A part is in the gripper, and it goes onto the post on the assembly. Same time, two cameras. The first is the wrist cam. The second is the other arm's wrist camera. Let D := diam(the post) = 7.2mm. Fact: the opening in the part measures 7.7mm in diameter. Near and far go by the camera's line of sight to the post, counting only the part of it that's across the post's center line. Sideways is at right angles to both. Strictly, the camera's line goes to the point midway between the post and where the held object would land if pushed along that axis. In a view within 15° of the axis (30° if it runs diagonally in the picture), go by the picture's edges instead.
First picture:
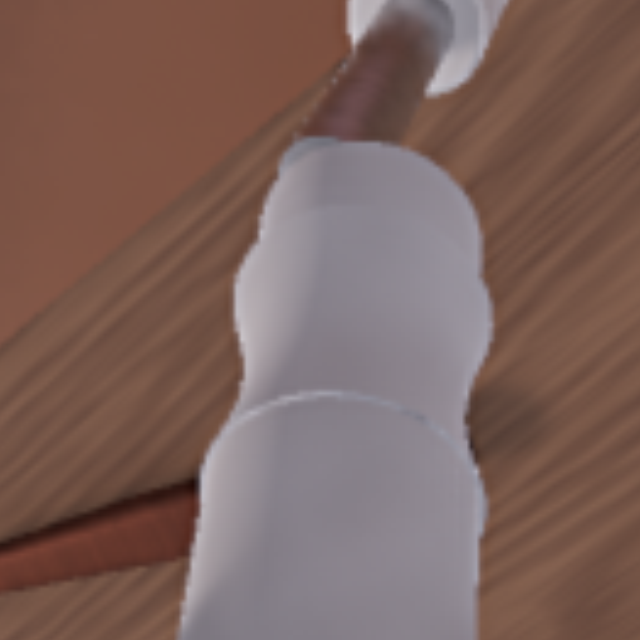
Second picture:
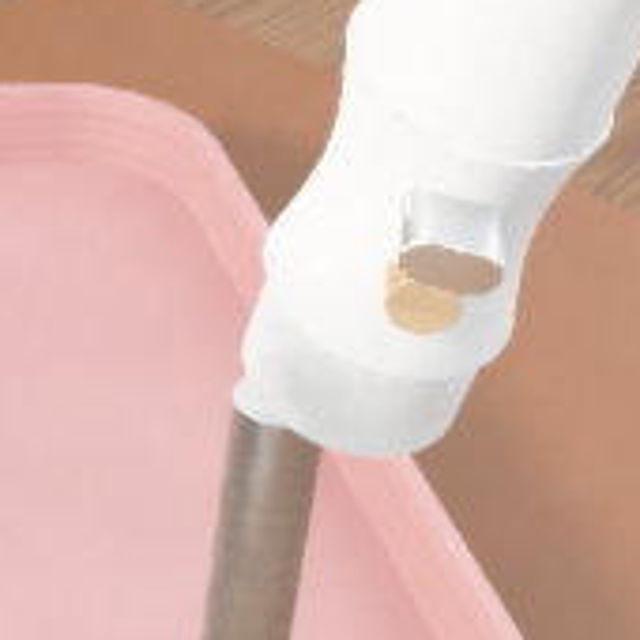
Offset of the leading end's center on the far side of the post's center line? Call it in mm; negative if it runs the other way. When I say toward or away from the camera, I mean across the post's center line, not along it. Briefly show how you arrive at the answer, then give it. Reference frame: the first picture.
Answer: The first picture: leading end at (372, 238), post at (325, 183)
The second picture: leading end at (350, 374), post at (281, 399)
Let g be the gap along the axis, d the offset away from the first picture's camera, and s the offset to the right in the first picture
s ≈ 4.8 mm
In the first picture it looks 1.4 mm out along the axis: 0.4 g + 0.92 d - 0.04 s = 1.4
In the second picture it looks 2.5 mm out along the axis: 0.83 g - 0.55 d - 0.11 s = 2.5
Solving: g = 3.7 mm, d = 0.1 mm
Answer: 0.1
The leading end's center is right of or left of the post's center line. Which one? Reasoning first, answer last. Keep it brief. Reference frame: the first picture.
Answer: Leading end at (372, 238), post at (325, 183)
Gap along the axis ≈ 3.7 mm
Pushed straight on, it lands at (381, 219)
Its miss has a component of 66.2 px right
Scale that way ≈ 13.71 px/mm
Offset = 66.2 / 13.71 = 4.8 mm
Answer: Right
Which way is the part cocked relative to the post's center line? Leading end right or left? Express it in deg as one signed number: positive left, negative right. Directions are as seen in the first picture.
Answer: 12
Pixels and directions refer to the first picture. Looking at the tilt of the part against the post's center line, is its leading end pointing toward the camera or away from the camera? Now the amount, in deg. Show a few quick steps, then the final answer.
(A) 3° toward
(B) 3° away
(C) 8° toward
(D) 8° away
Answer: Leading end at (372, 238)
30 mm back along its center line: (343, 513)
If it were straight, that would be at (283, 421)
The difference has a component of 58.4 px away from the camera
At about 13.64 px/mm, that's 58.4 / 13.64 = 4.3 mm
Its back end leans asin(4.3 / 30) = 8° that way, so its leading end points toward the camera
Answer: C
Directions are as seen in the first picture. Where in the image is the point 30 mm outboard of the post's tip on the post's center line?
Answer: (227, 353)
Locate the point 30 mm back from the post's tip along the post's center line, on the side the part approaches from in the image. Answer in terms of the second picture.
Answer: (336, 33)
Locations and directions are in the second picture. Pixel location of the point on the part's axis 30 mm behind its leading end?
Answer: (486, 61)
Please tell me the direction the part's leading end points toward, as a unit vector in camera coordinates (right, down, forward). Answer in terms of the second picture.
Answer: [-0.33, 0.72, 0.61]
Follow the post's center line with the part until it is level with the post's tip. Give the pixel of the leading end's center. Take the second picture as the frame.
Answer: (343, 416)
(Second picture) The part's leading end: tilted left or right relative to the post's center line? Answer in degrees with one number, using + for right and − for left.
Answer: -10
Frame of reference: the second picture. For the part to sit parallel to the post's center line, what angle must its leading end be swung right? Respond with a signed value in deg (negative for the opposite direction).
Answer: 10
